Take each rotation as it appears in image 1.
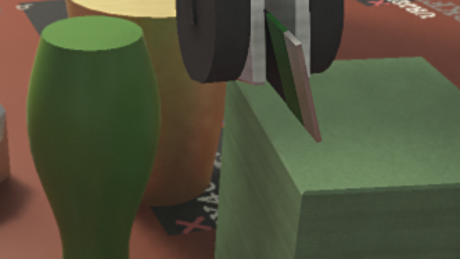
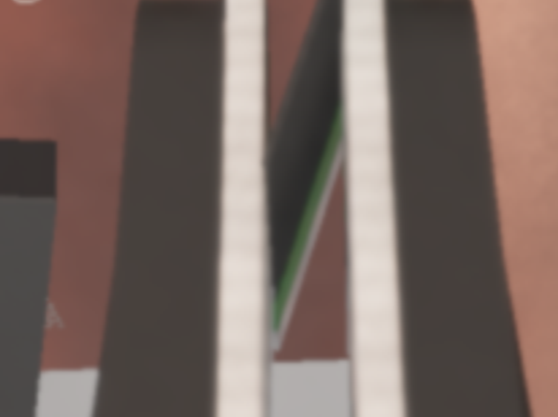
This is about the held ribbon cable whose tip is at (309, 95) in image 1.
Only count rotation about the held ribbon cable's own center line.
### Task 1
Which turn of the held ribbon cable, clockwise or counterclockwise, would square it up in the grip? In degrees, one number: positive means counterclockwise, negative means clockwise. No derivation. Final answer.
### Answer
-18
